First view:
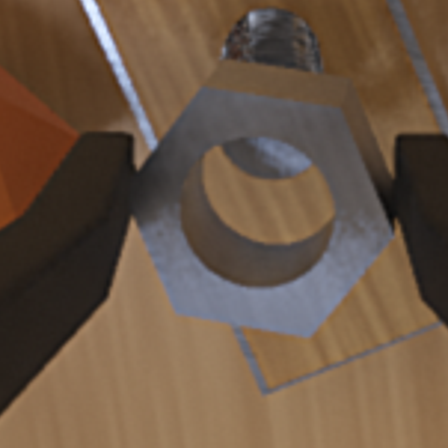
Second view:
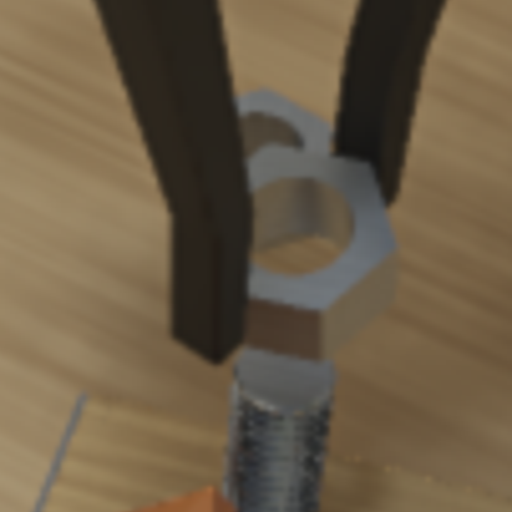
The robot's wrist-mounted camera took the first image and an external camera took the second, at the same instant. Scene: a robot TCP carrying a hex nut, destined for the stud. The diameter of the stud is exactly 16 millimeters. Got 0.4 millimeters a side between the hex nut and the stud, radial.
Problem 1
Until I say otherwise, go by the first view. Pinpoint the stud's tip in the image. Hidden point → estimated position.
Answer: (272, 125)

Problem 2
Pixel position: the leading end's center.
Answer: (273, 174)

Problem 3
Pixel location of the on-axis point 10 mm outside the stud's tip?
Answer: (273, 147)

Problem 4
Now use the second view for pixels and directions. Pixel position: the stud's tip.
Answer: (285, 370)

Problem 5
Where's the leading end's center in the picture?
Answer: (296, 281)

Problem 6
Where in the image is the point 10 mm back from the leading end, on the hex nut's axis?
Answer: (295, 240)

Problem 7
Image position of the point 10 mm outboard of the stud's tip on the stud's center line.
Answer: (290, 327)

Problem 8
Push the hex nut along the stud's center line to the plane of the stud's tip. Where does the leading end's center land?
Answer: (285, 370)

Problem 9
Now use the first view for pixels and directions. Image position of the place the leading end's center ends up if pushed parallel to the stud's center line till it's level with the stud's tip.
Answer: (272, 127)

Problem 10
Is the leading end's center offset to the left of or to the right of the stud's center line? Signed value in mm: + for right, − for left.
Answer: 0.0

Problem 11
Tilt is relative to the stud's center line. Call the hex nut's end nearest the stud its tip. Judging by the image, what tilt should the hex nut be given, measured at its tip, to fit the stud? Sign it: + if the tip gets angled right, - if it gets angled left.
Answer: -8°

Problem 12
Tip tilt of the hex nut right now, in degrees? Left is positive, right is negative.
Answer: -8°
